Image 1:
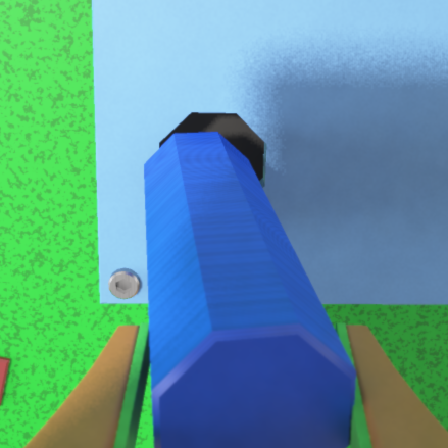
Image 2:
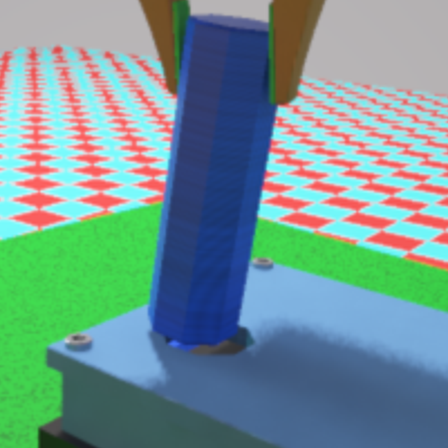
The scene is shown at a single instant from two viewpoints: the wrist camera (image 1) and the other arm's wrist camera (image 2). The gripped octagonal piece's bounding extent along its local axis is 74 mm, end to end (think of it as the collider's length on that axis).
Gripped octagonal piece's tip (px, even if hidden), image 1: (196, 181)
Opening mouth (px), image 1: (212, 164)
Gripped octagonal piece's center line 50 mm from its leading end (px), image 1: (227, 303)
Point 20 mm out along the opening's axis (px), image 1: (213, 199)
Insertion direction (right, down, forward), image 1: [-0.05, -0.27, 0.96]
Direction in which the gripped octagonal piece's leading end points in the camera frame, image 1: [-0.15, -0.27, 0.95]
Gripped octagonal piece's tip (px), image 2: (191, 325)
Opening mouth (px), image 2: (208, 335)
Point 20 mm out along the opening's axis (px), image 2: (213, 260)
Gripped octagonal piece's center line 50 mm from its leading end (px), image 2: (222, 130)
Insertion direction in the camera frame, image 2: [-0.05, 0.95, 0.31]
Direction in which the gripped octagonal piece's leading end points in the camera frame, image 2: [-0.13, 0.92, 0.37]
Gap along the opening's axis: 2.5 mm
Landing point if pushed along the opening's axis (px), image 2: (190, 334)
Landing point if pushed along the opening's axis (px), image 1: (196, 177)
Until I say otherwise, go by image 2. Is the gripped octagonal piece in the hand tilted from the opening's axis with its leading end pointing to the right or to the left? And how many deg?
Left, 5°
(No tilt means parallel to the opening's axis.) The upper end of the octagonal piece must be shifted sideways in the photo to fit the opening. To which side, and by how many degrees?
Left, 5°
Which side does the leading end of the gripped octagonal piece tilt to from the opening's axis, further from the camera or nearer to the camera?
Further
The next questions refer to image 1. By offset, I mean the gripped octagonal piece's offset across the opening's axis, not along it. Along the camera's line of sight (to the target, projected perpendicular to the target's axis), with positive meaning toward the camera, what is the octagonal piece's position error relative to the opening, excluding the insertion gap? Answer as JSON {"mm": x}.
{"mm": -2.8}
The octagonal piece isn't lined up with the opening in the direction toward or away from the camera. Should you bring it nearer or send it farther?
Nearer
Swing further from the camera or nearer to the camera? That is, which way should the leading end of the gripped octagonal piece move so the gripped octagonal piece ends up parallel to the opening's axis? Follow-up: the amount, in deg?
0°
